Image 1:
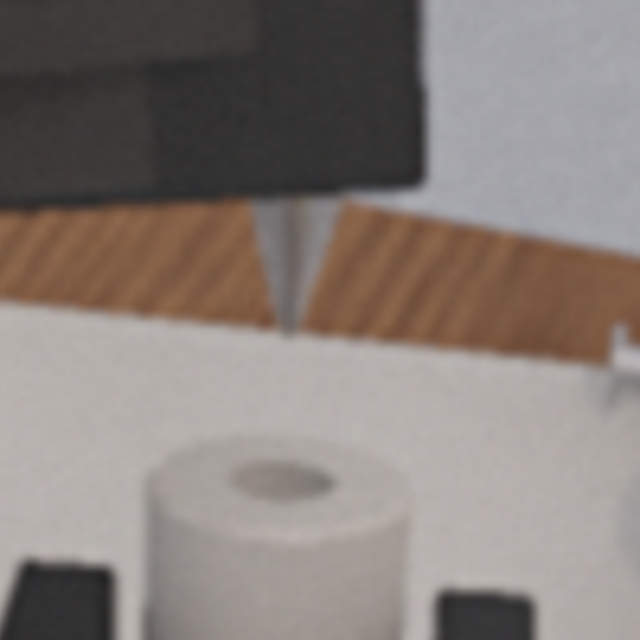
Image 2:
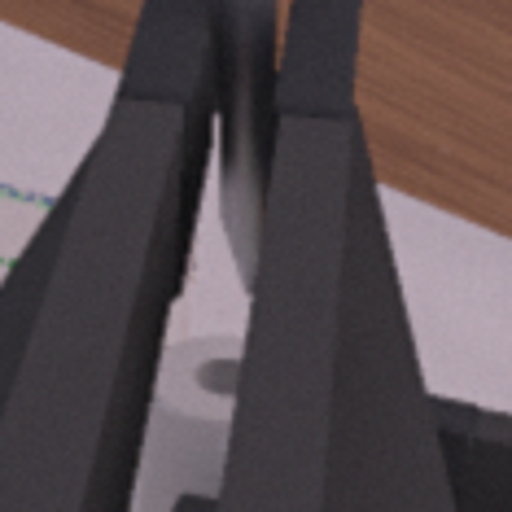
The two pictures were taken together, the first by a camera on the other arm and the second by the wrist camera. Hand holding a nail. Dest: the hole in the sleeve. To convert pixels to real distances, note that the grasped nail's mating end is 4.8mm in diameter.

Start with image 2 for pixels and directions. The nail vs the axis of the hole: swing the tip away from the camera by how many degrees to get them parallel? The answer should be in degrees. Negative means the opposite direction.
1
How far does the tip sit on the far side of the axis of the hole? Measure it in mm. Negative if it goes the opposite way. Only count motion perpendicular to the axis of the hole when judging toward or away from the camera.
-0.1
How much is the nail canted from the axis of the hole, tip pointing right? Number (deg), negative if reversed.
4
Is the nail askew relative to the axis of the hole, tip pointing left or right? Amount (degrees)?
Right, 4 degrees
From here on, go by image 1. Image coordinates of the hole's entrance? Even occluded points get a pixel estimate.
[279, 480]
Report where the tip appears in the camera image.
[287, 337]
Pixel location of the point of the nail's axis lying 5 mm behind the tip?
[292, 239]
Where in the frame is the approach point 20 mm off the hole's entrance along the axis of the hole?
[296, 102]
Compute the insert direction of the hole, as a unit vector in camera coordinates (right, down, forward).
[-0.06, 0.88, 0.46]
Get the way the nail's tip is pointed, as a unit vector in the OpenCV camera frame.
[-0.07, 0.92, 0.39]
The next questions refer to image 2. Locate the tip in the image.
[249, 293]
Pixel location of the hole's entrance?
[227, 376]
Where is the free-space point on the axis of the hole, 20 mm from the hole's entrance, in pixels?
[243, 164]
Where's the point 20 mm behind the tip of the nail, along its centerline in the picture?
[247, 69]
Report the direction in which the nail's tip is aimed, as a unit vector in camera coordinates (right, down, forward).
[-0.02, 0.91, 0.42]
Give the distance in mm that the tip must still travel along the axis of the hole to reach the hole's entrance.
8.3 mm
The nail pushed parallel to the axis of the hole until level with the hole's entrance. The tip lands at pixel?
[242, 378]
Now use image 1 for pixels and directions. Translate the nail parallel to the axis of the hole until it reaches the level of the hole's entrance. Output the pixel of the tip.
[281, 489]
